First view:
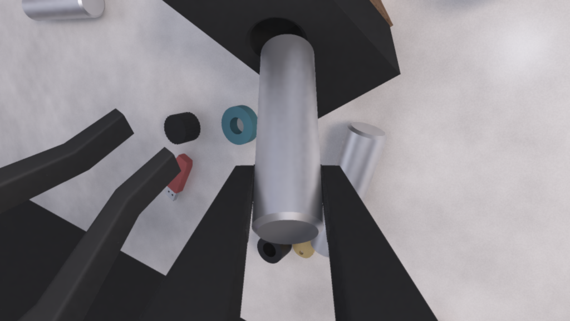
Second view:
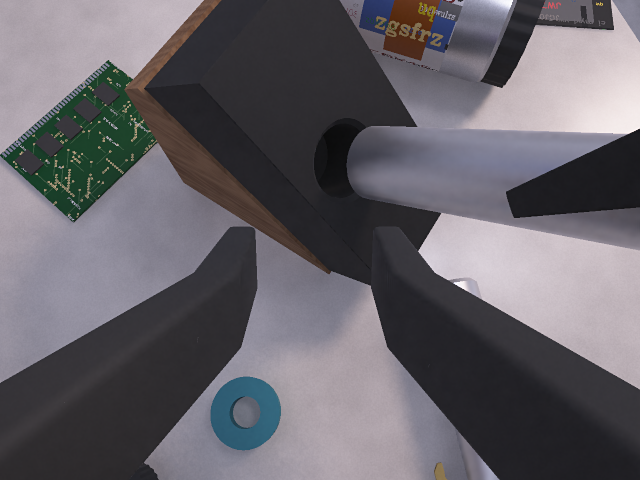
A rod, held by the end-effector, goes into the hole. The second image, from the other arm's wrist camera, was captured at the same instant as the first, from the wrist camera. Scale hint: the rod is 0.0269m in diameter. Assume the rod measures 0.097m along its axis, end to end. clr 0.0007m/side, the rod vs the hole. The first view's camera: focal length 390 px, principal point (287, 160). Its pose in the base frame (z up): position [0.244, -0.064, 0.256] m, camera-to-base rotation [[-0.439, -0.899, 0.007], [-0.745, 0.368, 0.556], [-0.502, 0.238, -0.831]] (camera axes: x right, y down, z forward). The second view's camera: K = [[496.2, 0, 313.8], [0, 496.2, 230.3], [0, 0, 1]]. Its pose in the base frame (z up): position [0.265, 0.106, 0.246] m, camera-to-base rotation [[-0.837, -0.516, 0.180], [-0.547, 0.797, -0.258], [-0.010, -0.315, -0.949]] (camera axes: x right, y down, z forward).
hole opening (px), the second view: (346, 161)
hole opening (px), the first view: (276, 43)
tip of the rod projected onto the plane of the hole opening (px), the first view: (287, 44)
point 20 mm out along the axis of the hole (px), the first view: (276, 71)
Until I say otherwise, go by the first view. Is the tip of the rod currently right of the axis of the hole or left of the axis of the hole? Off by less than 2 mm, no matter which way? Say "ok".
right
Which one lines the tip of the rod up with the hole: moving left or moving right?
left
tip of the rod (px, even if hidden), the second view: (369, 162)
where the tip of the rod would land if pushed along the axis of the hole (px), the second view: (357, 161)
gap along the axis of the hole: 6.8 mm
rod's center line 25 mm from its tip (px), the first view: (287, 89)
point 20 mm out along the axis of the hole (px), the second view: (385, 166)
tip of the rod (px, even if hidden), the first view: (287, 53)
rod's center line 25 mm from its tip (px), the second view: (422, 168)
